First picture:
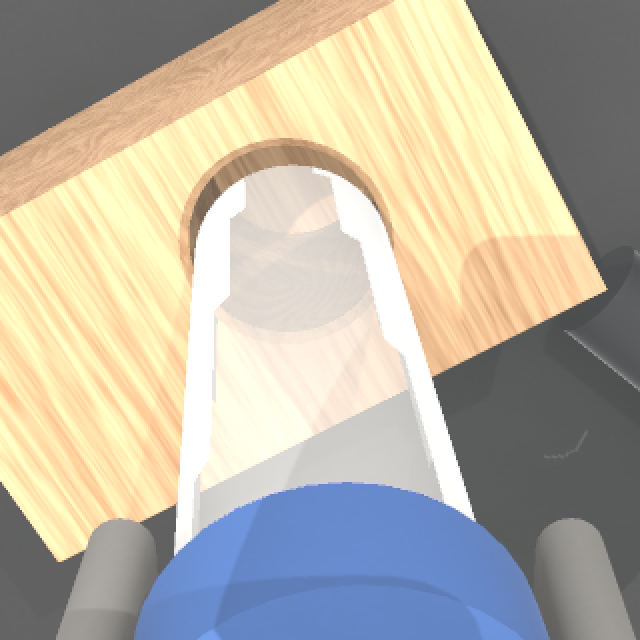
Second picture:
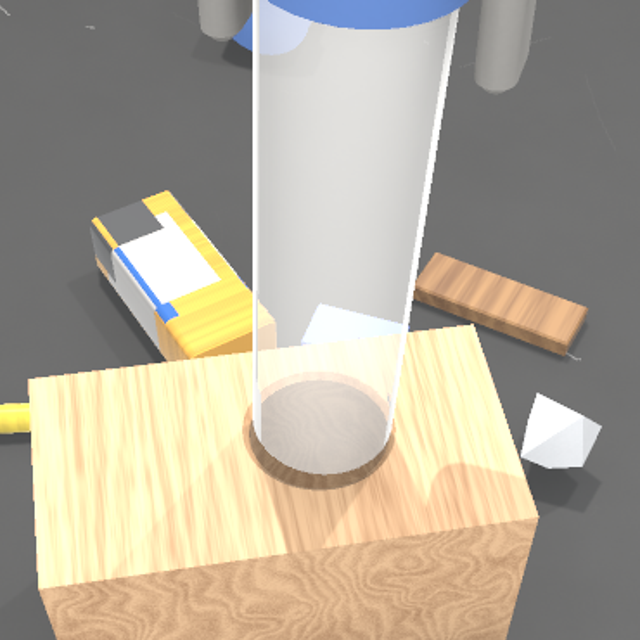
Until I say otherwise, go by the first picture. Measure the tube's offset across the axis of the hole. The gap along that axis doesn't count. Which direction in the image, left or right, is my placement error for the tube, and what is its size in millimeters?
Right, 1 mm
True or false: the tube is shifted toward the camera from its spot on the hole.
False
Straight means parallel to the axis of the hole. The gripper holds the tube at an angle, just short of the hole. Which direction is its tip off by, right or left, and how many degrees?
Left, 3 degrees
